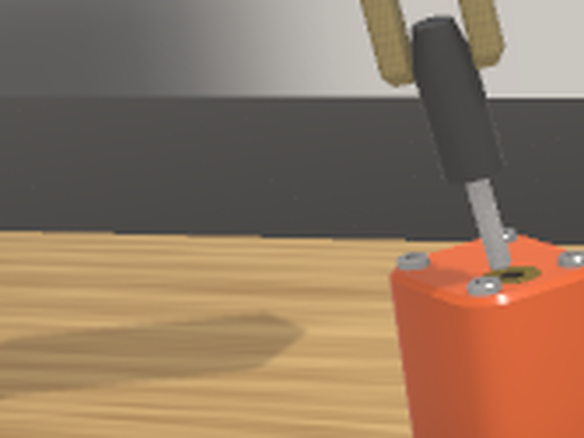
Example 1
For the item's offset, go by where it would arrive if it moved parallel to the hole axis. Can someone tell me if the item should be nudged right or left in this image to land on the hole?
It should be nudged right.
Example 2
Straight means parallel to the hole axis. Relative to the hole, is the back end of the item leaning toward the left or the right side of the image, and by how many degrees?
Toward the left side, 8 degrees
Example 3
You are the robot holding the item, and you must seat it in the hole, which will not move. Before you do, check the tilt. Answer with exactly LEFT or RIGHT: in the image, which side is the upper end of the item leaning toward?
LEFT
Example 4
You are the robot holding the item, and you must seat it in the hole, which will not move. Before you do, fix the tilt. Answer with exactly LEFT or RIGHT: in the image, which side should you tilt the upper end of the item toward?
RIGHT
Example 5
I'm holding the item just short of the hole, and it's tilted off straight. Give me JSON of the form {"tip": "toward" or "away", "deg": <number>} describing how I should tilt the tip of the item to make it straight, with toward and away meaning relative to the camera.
{"tip": "toward", "deg": 4}
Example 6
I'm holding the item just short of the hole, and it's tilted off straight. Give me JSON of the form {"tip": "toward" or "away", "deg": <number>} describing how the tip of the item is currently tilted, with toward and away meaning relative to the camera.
{"tip": "away", "deg": 4}
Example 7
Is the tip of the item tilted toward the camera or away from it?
away
